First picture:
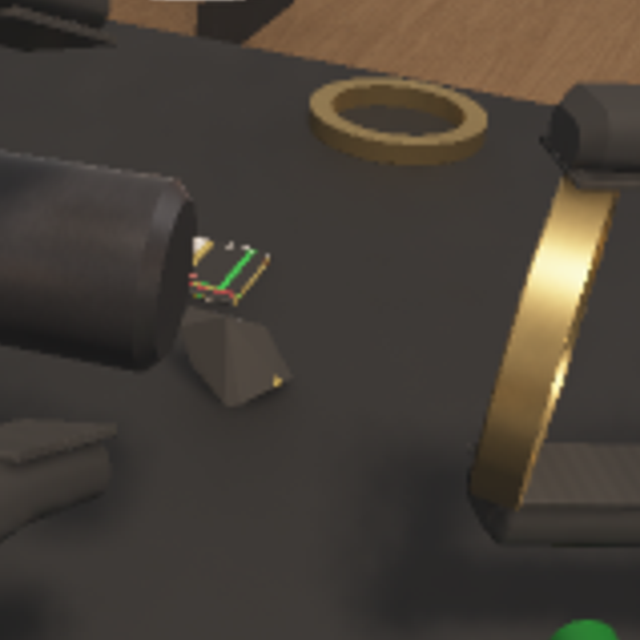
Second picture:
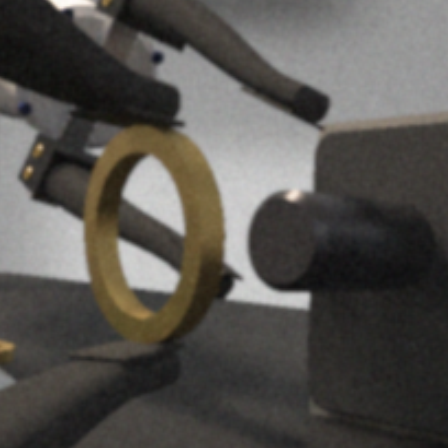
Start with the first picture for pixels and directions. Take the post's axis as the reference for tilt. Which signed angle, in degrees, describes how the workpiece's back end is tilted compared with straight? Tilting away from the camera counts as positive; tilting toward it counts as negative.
-6°
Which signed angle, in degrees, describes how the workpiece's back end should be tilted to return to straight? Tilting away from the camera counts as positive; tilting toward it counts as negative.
+6°
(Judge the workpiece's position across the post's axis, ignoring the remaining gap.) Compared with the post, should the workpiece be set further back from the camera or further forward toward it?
Further forward
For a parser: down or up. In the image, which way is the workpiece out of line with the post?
up
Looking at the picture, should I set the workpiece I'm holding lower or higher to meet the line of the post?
lower
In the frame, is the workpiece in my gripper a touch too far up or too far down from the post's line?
up
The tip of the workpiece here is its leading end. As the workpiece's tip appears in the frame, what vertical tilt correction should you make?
Tip tilted down
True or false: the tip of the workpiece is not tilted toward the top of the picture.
False
